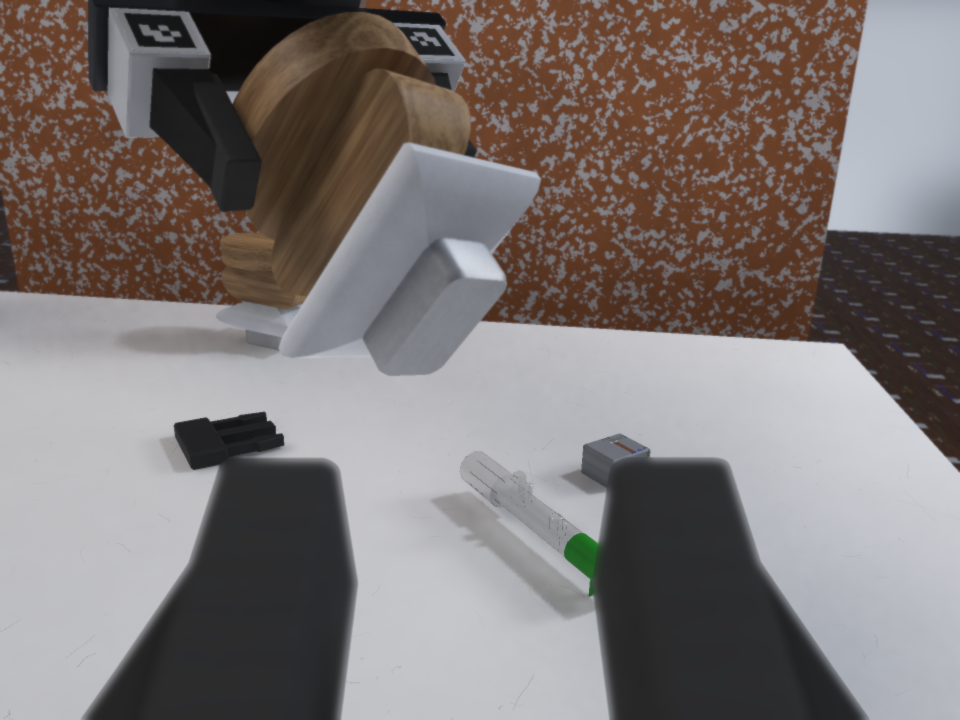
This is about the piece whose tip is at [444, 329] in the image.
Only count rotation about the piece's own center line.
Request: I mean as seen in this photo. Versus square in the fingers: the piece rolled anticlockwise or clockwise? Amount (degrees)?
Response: 15° clockwise

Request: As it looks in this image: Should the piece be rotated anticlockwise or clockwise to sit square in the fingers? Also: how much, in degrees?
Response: 15° anticlockwise

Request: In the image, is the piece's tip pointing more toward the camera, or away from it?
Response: toward

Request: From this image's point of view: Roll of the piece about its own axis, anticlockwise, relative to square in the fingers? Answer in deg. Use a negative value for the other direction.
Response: -15

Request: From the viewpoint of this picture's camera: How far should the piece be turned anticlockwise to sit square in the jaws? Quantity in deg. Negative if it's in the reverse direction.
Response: 15
